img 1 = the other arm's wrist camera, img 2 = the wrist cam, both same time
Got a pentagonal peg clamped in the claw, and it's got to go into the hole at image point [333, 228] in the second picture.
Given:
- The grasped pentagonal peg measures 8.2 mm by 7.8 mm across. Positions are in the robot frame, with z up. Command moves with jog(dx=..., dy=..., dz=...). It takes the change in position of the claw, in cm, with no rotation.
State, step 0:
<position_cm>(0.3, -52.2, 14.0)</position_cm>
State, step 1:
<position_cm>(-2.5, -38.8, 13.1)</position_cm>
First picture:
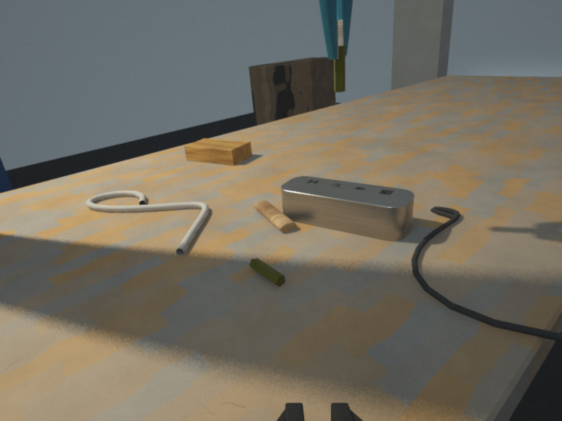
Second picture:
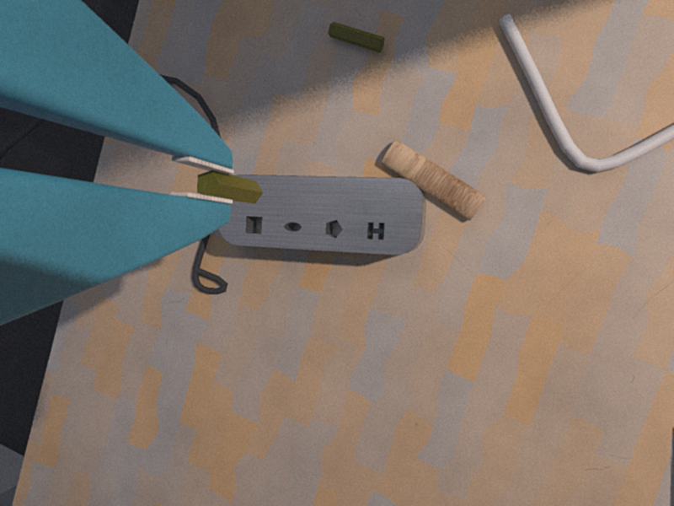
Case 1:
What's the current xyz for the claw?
(-2.5, -38.8, 13.1)
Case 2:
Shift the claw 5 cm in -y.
jog(dx=0.0, dy=-5.0, dz=0.0)
